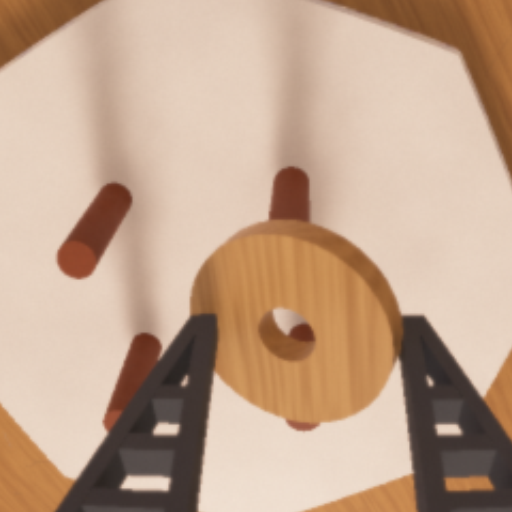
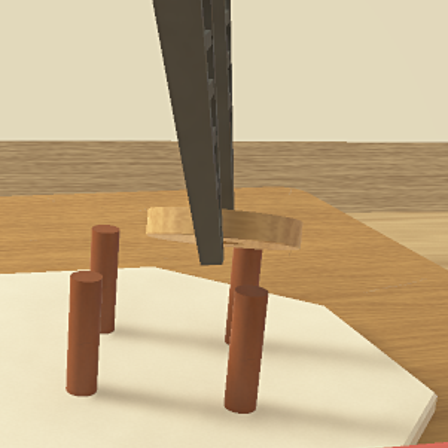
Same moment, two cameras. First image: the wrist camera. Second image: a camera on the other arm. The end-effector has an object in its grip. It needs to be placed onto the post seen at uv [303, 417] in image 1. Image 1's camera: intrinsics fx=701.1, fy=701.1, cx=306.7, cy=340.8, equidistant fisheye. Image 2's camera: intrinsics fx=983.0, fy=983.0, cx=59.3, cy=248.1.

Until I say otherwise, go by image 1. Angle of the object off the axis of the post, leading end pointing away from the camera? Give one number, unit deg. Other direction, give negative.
-1
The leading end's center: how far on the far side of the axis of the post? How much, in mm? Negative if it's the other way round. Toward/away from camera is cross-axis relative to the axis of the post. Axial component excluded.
-32
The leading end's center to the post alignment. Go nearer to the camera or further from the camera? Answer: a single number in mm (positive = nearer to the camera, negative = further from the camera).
-32
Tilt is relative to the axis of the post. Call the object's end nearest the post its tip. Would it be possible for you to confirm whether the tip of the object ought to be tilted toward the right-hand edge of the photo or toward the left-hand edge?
It ought to be tilted toward the left-hand edge.
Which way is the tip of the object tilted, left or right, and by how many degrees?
Right, 21 degrees
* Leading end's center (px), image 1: (300,316)
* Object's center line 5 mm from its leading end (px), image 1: (289,332)
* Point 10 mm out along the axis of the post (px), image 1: (303,449)
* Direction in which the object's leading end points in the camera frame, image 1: [0.36, -0.52, 0.77]
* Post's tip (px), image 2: (86,276)
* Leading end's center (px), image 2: (222,242)
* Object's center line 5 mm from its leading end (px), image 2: (224,220)
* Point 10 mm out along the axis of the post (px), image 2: (88,237)
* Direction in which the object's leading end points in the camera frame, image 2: [-0.10, 0.99, -0.04]
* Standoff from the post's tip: 12 mm
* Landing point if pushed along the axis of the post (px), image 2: (217,290)
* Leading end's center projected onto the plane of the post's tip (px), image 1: (301,282)
